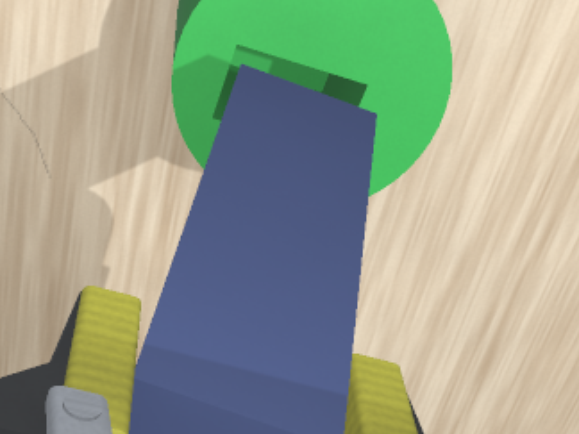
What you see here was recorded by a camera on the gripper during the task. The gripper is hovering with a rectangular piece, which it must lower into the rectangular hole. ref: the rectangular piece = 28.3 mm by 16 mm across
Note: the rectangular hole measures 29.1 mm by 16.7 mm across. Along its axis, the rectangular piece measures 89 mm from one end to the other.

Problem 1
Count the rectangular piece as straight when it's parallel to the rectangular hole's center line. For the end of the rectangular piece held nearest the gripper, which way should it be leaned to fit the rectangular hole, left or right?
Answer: right
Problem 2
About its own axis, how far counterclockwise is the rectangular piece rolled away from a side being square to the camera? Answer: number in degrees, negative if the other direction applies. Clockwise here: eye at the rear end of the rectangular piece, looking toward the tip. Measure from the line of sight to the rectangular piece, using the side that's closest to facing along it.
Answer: -9
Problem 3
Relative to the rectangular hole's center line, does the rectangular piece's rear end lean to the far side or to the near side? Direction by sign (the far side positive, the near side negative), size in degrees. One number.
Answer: +3
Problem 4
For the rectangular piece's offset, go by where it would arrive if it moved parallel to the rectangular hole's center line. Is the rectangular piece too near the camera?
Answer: Yes
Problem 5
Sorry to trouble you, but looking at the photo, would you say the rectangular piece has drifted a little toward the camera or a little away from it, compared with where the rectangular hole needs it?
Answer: toward
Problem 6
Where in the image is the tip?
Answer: (295, 123)
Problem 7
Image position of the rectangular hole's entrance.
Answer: (289, 101)
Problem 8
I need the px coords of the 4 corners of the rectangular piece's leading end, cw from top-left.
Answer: (241, 63), (377, 113), (345, 178), (217, 131)
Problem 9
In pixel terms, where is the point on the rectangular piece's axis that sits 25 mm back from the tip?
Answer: (279, 190)
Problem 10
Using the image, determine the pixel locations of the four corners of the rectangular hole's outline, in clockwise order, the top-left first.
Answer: (236, 44), (367, 84), (338, 155), (212, 118)
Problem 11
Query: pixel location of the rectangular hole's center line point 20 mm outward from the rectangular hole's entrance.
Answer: (296, 140)
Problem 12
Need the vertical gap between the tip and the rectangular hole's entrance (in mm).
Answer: 13.7
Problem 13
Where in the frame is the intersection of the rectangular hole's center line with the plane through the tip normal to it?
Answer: (294, 127)
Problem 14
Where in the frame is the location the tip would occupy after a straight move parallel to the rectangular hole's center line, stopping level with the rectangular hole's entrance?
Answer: (290, 97)
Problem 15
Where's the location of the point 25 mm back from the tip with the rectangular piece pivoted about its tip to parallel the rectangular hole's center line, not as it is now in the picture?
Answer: (305, 178)
